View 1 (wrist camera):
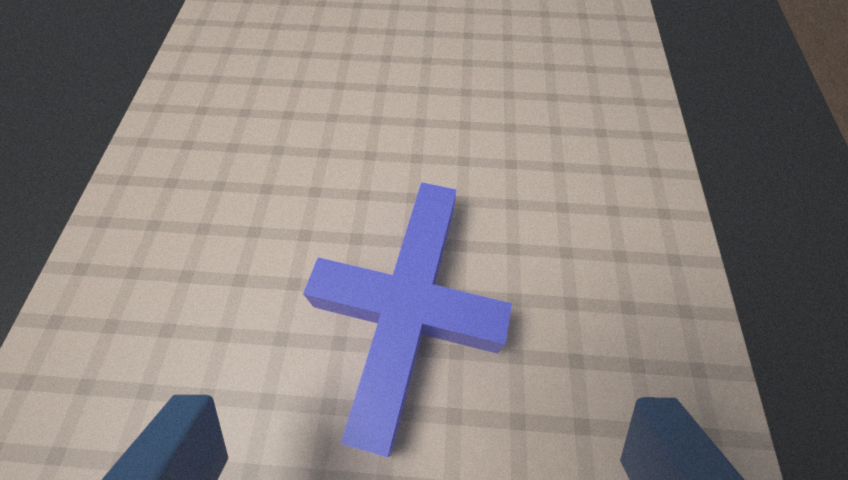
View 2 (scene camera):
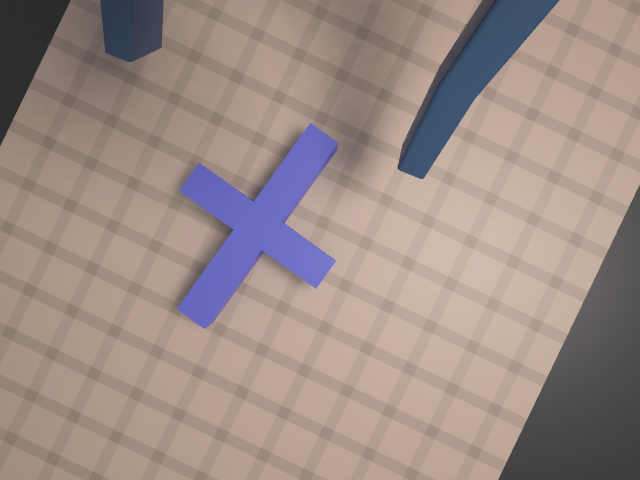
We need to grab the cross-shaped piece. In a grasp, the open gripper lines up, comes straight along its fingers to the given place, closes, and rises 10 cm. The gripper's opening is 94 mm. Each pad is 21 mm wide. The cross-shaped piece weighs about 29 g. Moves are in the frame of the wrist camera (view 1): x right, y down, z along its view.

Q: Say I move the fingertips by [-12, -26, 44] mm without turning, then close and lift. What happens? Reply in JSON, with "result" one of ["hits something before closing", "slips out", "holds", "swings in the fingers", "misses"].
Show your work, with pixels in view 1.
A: Open fingertips: [250, 294] and [528, 295]
Their height above the table: 16 mm
Way in: clear.
The fingers overlap it by 11 mm from their tips.
Width at the pads: 60 mm
Once gripped, the pads press on it about 15° from head-on.
Weight: about 29 g
Center of mass: [407, 305]
The pads can hold that.
Answer: {"result": "holds"}
